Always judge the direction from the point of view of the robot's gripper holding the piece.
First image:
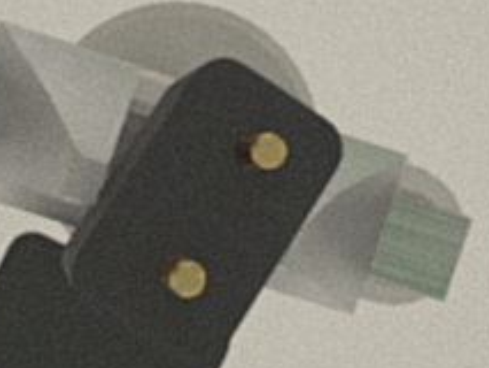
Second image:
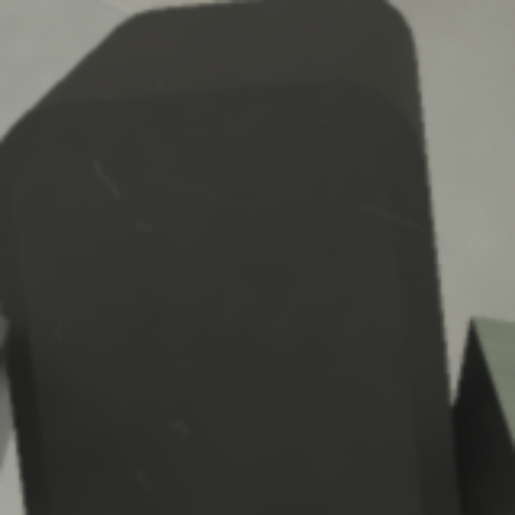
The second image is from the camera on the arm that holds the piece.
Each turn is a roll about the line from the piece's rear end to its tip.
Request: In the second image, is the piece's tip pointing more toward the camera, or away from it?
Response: away
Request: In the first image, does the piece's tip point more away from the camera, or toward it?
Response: toward
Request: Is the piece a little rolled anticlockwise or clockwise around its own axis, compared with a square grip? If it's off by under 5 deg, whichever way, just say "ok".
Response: anticlockwise
